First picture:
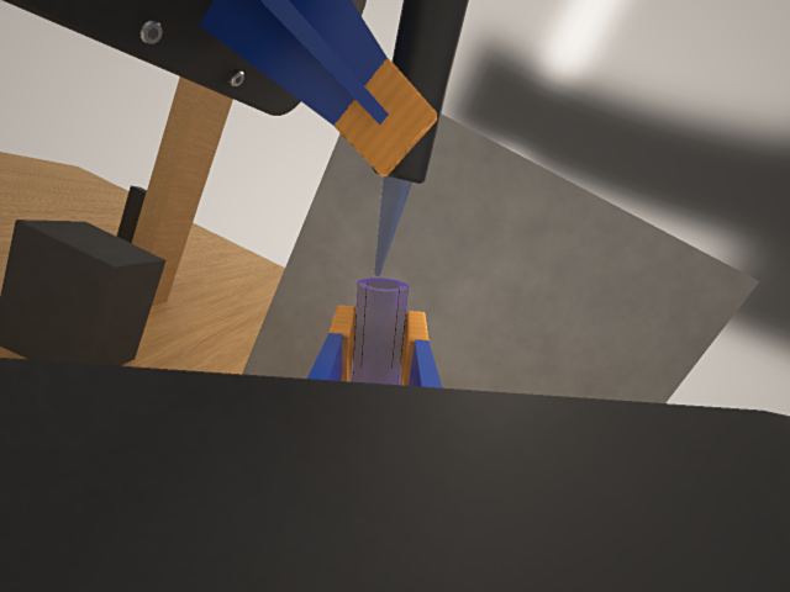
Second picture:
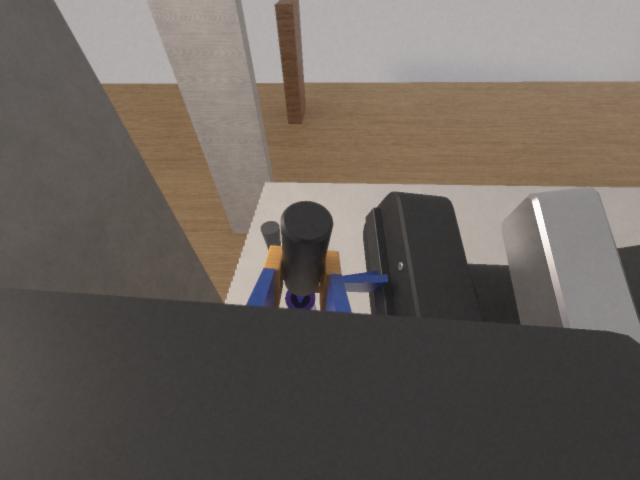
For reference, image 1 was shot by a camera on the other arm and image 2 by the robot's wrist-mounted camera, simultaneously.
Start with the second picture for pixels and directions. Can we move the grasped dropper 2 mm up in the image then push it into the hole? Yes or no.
No. Swing the grasped dropper's rear end 2.9° left and 7.8° down in the image, pivoting on its leading end. Then make that move, and slide it straight in.
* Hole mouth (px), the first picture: (383, 284)
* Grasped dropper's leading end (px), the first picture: (377, 275)
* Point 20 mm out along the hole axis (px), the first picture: (388, 217)
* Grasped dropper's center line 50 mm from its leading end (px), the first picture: (417, 88)
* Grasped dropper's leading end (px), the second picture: (300, 301)
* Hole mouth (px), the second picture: (300, 298)
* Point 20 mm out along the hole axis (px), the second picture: (299, 289)
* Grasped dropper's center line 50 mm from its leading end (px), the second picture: (304, 255)
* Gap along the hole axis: 3 mm
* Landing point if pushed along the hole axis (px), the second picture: (300, 302)
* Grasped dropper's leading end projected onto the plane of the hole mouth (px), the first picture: (376, 283)
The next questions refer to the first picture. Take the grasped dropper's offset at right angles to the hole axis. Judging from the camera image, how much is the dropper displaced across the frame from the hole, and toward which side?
2 mm toward the left
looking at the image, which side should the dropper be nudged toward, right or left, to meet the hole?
right
